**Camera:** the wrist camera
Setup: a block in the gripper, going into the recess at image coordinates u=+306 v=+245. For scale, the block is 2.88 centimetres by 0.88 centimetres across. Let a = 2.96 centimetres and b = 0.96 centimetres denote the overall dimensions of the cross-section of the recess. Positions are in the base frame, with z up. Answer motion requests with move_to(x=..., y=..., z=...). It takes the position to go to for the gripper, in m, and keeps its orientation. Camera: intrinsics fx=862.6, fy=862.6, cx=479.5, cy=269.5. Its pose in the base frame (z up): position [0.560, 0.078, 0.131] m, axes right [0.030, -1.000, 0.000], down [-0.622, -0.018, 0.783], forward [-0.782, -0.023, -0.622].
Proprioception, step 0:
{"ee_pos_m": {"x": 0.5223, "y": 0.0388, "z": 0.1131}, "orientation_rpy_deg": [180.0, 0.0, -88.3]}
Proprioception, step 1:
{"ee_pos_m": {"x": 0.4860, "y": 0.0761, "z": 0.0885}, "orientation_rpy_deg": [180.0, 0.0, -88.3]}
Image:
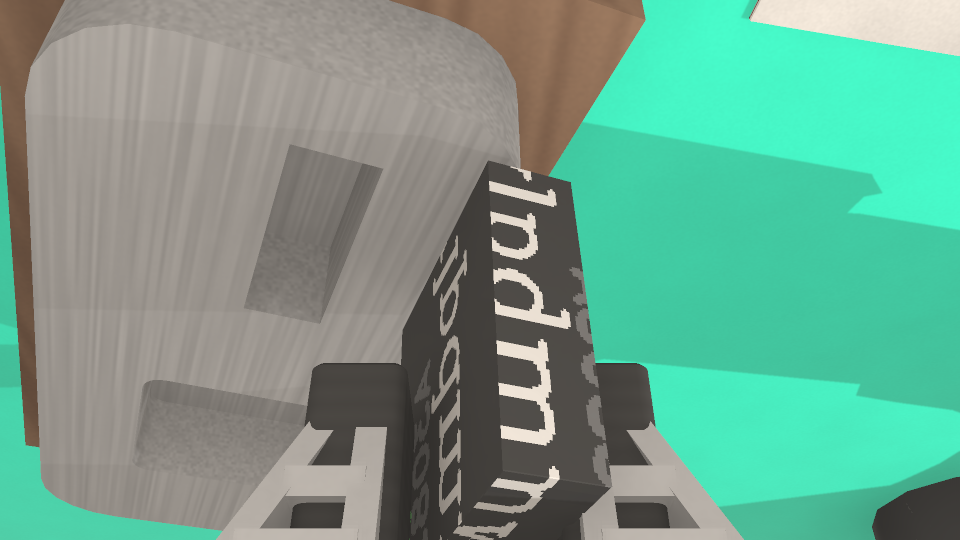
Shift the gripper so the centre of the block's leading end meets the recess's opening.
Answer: move_to(x=0.4841, y=0.0955, z=0.0849)
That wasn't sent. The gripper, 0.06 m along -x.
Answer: move_to(x=0.4260, y=0.0761, z=0.0885)
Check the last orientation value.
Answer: [180.0, 0.0, -88.3]
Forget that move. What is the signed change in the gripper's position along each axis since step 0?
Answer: {"x": -0.0363, "y": 0.0373, "z": -0.0246}
